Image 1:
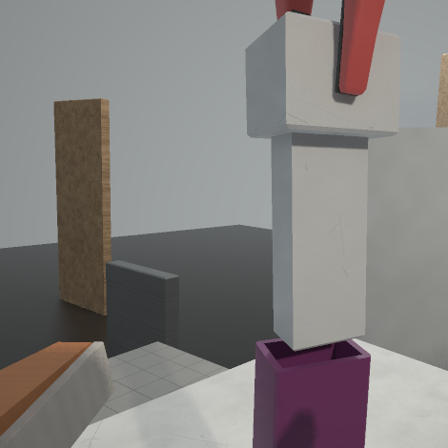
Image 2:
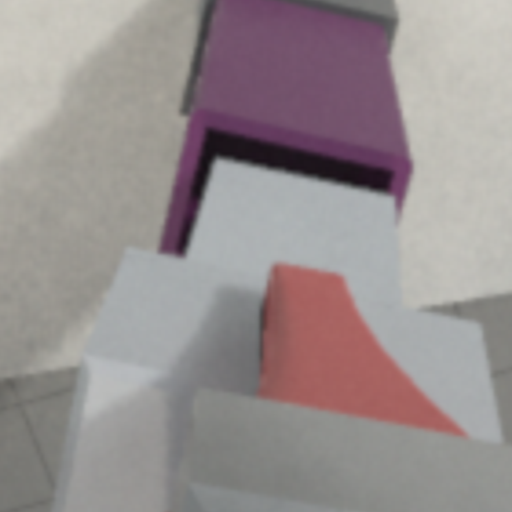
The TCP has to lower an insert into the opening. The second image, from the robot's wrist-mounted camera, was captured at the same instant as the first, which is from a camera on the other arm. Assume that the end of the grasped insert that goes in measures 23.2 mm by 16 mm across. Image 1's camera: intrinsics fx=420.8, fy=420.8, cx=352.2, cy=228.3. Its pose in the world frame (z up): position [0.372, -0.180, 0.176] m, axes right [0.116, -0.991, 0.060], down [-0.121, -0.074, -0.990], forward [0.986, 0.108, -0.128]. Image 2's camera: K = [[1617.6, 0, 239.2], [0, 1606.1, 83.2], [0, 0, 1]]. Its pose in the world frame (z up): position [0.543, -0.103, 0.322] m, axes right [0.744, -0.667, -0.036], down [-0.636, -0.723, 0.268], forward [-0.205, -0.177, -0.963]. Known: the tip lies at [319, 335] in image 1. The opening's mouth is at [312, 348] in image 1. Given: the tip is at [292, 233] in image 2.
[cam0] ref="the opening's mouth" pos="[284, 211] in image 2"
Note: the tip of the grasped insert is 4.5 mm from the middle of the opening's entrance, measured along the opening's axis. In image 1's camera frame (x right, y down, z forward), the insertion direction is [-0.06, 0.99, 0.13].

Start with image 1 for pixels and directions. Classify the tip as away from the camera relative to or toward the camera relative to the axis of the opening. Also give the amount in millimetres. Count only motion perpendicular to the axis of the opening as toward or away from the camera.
toward, 0.4 mm

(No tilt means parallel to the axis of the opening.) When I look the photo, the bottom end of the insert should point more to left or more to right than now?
left

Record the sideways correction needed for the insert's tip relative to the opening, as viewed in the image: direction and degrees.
Left, 3°

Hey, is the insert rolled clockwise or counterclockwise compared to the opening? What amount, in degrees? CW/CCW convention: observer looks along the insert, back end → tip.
counterclockwise, 2 degrees

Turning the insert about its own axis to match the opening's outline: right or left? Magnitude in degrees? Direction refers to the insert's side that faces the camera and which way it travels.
left, 2 degrees
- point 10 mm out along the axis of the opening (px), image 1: [314, 317]
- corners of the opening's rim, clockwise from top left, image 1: [263, 343], [336, 333], [362, 354], [282, 368]
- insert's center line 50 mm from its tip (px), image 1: [319, 170]
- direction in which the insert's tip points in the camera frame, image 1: [-0.01, 0.99, 0.13]
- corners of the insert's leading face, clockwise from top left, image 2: [221, 164], [387, 199], [362, 302], [200, 266]
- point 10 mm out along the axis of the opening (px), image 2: [283, 239]
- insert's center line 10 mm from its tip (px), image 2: [289, 259]
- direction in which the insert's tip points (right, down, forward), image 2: [0.07, -0.24, 0.97]
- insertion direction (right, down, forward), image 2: [0.04, -0.27, 0.96]
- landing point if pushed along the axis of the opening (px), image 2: [292, 221]
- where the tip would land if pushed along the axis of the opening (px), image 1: [318, 349]
